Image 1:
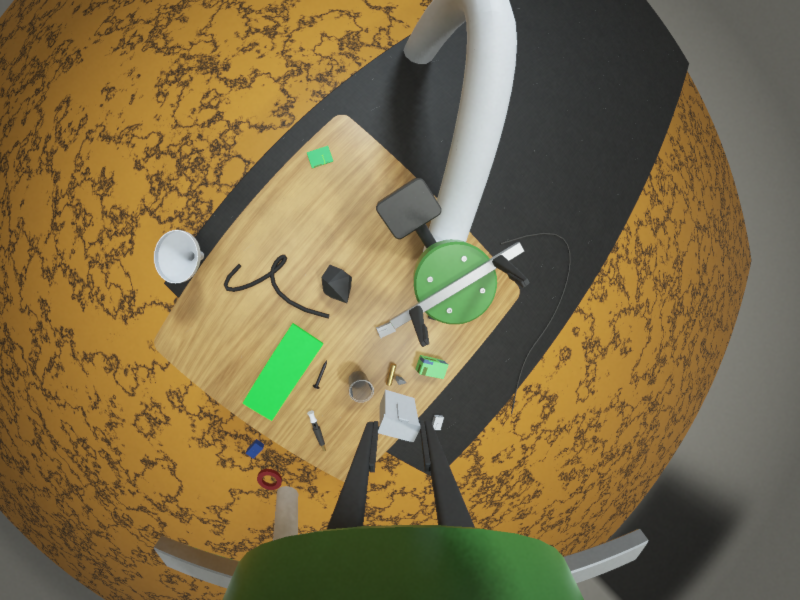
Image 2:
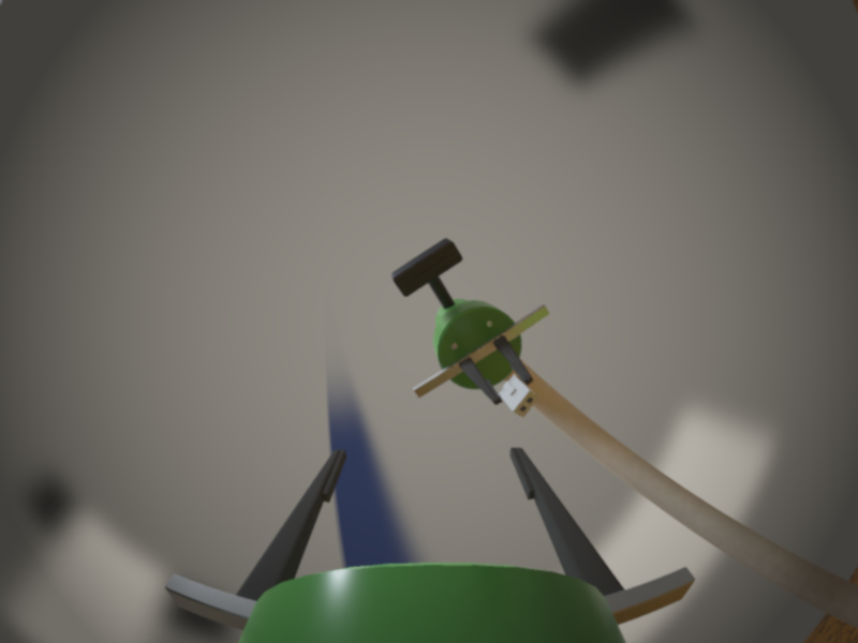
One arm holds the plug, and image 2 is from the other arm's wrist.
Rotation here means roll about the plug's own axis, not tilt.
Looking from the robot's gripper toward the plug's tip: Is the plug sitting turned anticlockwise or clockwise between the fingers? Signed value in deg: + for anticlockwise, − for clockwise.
-21
